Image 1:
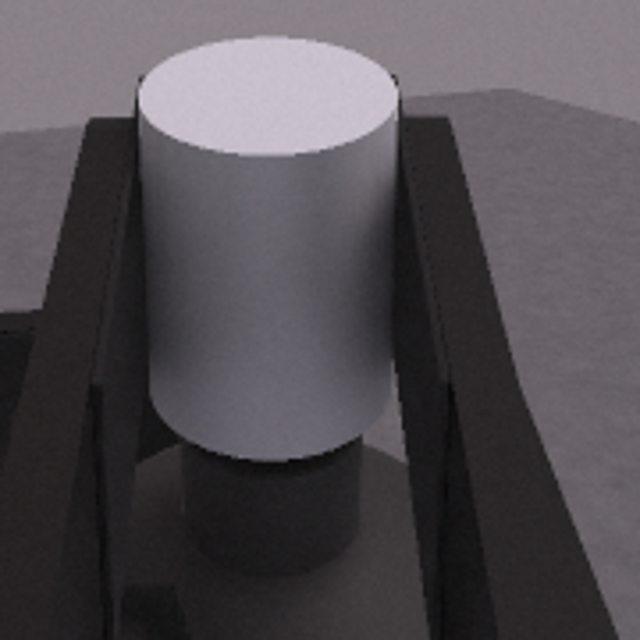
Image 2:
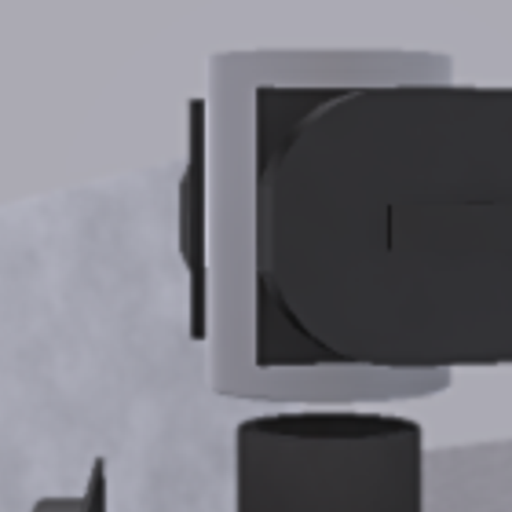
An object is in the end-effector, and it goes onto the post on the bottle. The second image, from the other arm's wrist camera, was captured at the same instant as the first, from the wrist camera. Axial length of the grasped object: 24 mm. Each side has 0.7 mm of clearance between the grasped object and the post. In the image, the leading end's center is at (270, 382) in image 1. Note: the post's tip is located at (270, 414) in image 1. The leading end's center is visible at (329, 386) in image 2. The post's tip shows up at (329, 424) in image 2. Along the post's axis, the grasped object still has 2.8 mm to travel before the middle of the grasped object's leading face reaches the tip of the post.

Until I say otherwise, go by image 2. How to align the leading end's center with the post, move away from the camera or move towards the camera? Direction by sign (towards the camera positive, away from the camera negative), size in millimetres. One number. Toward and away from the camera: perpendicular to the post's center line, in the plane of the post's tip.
0
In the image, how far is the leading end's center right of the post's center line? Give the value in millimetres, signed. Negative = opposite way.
0
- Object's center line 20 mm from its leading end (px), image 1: (268, 145)
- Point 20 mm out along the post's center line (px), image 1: (268, 180)
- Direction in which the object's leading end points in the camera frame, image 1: [0.01, 0.94, 0.34]
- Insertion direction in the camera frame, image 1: [0.01, 0.94, 0.34]
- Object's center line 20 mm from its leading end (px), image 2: (329, 115)
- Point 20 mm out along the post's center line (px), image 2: (329, 153)
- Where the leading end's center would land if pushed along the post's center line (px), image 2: (329, 424)
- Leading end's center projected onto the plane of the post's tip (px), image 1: (270, 414)
